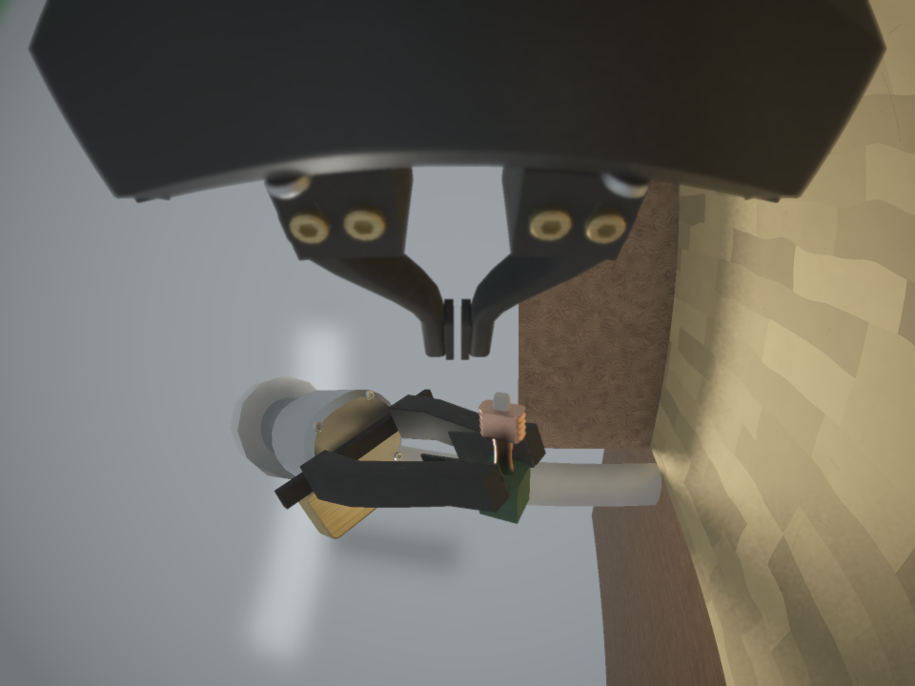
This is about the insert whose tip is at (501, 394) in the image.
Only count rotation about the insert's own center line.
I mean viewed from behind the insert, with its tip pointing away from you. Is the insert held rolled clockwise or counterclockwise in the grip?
Clockwise
